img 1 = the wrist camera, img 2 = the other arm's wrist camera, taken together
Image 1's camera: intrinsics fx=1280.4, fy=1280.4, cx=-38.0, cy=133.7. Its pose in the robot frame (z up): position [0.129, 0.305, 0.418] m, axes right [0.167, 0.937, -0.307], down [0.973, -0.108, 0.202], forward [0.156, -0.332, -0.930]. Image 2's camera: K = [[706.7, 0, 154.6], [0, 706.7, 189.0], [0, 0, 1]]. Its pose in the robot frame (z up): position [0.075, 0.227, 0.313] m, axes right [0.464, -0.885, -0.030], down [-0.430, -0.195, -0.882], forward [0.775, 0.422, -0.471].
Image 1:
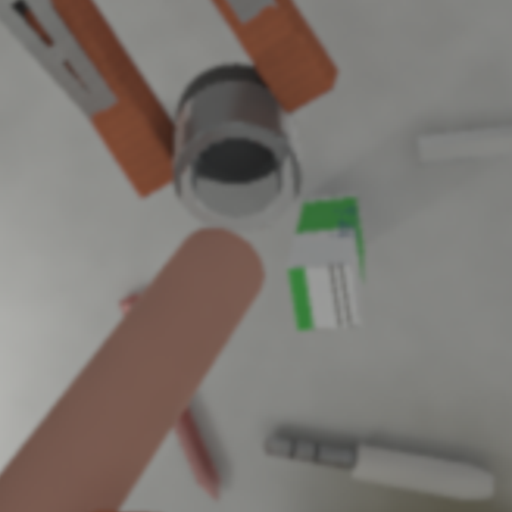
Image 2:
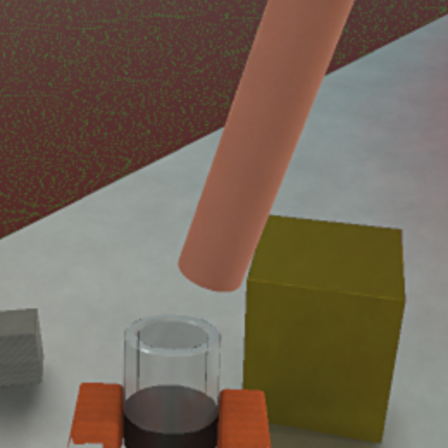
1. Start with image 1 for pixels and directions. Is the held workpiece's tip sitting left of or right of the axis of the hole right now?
Left
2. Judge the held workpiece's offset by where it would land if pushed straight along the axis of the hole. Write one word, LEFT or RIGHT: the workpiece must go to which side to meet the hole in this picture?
RIGHT
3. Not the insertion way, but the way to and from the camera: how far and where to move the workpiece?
9.2 mm closer to the camera
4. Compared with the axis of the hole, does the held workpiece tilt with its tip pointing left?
No
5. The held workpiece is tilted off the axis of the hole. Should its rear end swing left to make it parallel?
No
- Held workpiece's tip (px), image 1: (220, 267)
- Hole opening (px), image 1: (236, 180)
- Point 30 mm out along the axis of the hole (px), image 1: (240, 284)
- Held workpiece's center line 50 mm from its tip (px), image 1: (82, 461)
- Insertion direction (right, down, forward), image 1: [0.17, -0.44, 0.88]
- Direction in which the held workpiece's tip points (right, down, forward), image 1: [0.49, -0.39, 0.78]
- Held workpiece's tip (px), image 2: (209, 271)
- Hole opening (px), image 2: (172, 332)
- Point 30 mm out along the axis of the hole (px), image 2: (176, 186)
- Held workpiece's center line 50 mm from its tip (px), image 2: (296, 38)
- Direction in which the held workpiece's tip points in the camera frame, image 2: [-0.27, 0.87, 0.42]
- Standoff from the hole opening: 10.9 mm
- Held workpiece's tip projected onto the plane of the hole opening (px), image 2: (208, 321)
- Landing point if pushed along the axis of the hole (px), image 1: (220, 231)
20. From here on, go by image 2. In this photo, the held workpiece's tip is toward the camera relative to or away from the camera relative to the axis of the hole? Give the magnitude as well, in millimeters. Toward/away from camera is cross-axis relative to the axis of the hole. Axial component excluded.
Away, 6.5 mm
